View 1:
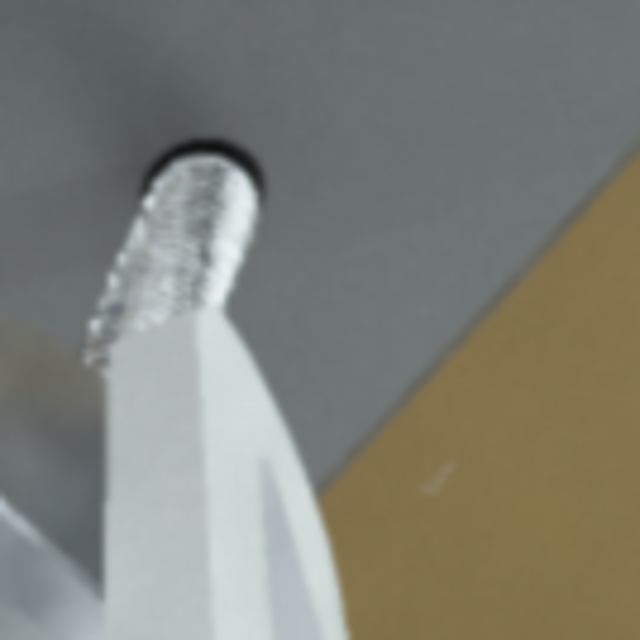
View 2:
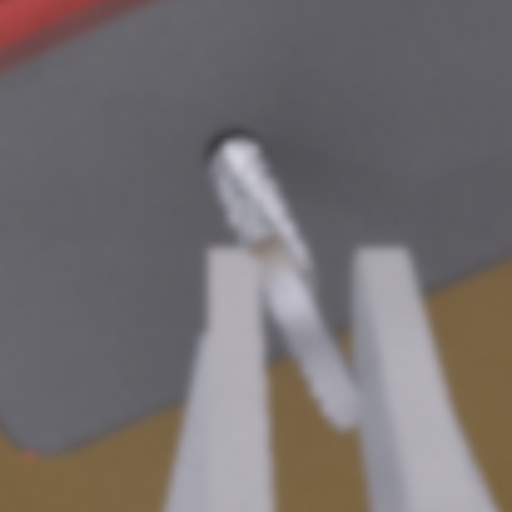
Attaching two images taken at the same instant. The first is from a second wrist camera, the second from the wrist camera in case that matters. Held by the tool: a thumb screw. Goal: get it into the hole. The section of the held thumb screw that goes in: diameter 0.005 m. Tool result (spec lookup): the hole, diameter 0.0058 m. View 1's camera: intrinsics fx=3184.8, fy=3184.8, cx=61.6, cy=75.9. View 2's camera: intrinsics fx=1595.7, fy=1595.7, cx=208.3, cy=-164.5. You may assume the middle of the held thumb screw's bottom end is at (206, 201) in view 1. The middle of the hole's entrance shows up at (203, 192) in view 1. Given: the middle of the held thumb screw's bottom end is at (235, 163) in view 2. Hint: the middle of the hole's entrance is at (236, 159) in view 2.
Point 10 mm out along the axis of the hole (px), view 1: (236, 310)
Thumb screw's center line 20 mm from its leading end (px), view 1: (108, 429)
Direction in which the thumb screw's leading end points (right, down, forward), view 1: [0.24, -0.42, 0.88]
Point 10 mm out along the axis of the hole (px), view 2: (229, 200)
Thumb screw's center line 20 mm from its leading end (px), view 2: (290, 291)
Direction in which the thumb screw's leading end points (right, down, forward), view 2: [-0.21, -0.33, 0.92]
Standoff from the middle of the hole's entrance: 0.9 mm
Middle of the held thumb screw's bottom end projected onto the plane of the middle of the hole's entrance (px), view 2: (235, 159)
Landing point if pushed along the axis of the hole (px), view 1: (203, 191)
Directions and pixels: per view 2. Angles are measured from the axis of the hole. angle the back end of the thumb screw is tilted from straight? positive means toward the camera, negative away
-9°
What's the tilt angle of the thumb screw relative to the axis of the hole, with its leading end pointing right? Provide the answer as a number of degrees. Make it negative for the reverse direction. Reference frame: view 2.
-18
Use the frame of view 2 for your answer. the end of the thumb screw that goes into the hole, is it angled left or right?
left
